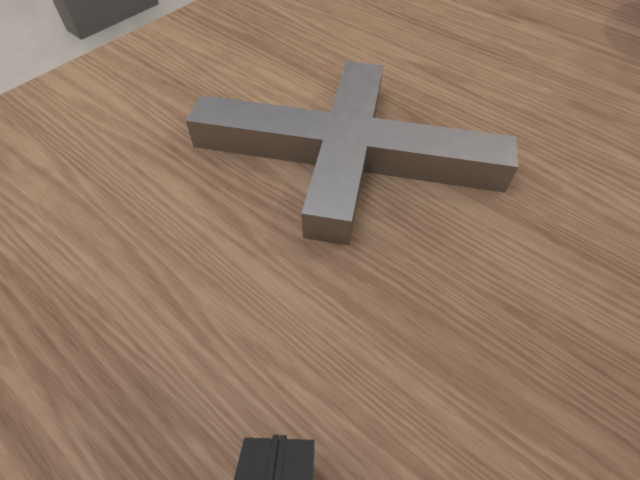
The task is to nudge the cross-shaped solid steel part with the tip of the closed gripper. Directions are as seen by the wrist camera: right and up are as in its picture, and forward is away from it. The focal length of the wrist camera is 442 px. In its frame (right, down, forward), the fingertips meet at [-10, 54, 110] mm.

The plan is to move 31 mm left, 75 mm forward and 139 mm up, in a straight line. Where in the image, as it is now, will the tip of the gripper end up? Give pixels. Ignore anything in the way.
[221, 36]

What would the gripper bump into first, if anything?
Nothing

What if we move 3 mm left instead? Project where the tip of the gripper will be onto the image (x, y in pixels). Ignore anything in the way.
[268, 455]
